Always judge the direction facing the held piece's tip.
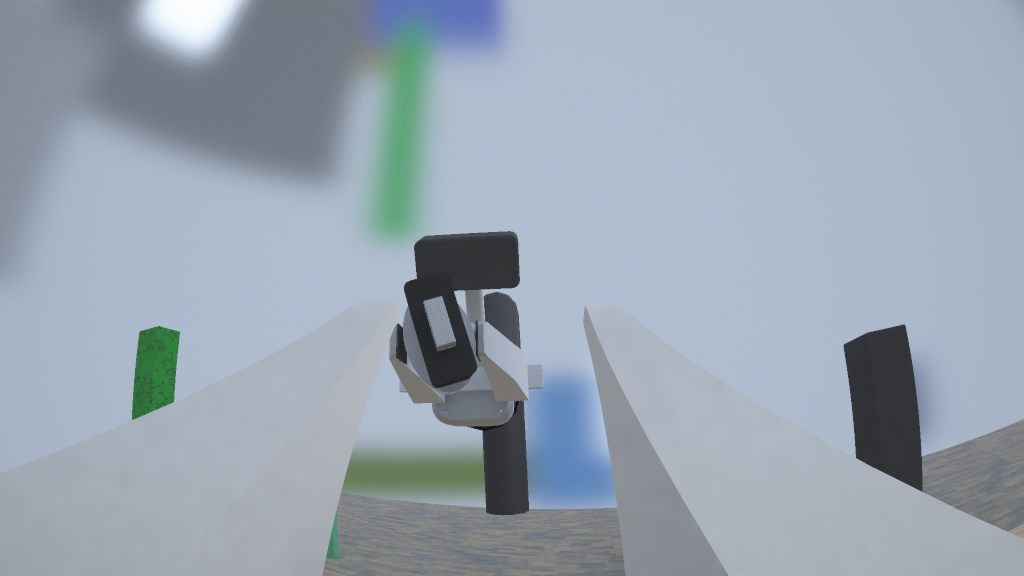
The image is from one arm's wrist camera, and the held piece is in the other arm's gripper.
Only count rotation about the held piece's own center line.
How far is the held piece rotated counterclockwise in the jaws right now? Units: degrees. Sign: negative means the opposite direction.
16
